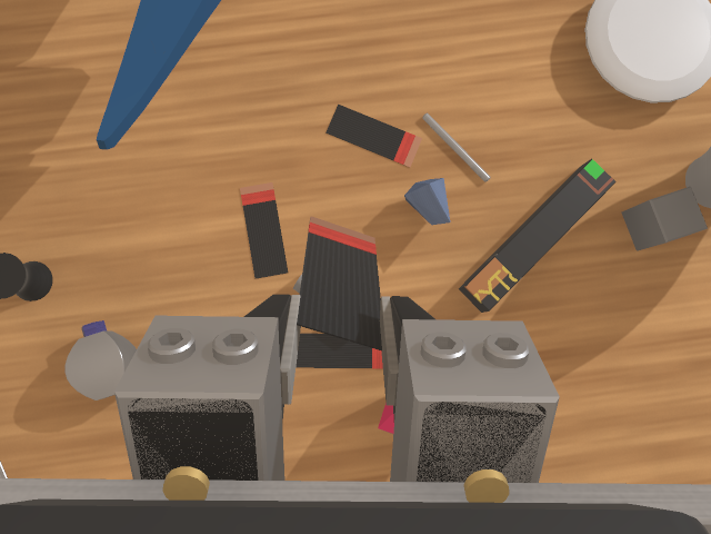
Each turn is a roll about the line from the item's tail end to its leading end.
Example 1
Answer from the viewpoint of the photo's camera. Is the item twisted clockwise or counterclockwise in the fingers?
clockwise

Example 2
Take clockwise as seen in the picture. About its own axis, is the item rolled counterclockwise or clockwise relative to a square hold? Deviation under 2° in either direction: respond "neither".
clockwise

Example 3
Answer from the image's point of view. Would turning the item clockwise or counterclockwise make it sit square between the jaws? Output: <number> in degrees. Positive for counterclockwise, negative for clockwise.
+19
